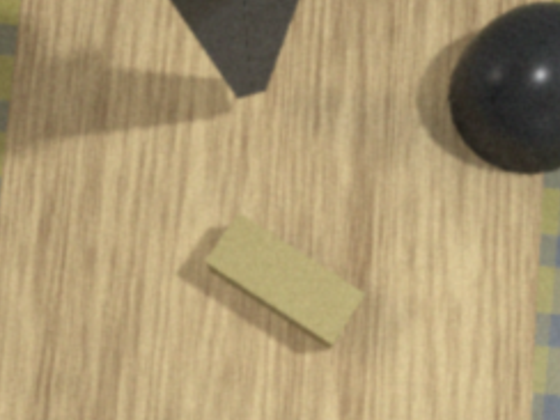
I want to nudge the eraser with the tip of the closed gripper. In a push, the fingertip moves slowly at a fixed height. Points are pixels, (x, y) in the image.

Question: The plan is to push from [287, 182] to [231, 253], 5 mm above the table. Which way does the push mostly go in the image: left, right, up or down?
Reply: down

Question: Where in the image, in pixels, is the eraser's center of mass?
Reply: [285, 282]

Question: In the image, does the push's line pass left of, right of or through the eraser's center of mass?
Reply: Left of it

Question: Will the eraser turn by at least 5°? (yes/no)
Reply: yes
